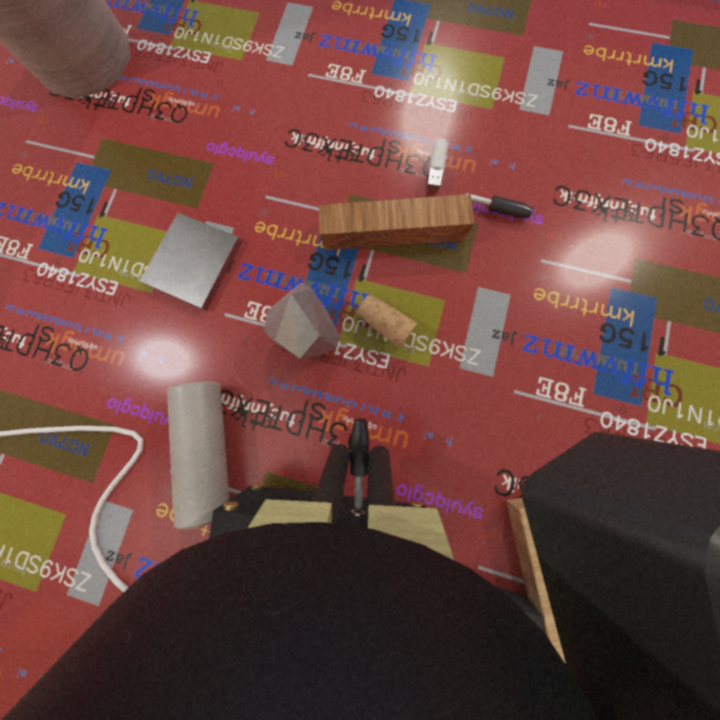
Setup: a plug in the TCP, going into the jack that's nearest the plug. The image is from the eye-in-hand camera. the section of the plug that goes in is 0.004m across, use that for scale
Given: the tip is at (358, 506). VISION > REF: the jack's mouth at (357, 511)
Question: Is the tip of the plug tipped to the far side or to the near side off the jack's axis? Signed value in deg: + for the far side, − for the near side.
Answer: 14

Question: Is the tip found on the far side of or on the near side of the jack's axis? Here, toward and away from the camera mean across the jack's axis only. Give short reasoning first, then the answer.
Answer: Tip at (358, 506), jack at (357, 511)
Gap along the axis ≈ 1.5 mm
Pushed straight in, it lands at (358, 510)
Its miss has a component of 1.6 px to the far side
Scale that way ≈ 0.69 px/mm
Offset = 1.6 / 0.69 = 2.3 mm
=> far side

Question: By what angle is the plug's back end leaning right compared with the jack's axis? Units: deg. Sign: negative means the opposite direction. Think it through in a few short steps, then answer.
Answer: Tip at (358, 506)
30 mm back along its center line: (359, 448)
If it were straight, that would be at (364, 445)
The difference has a component of 3.9 px left
At about 1.99 px/mm, that's 3.9 / 1.99 = 2.0 mm
Its back end leans asin(2.0 / 30) = 4° that way, so its tip points right
=> -4
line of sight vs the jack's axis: 72°
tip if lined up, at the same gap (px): (358, 508)
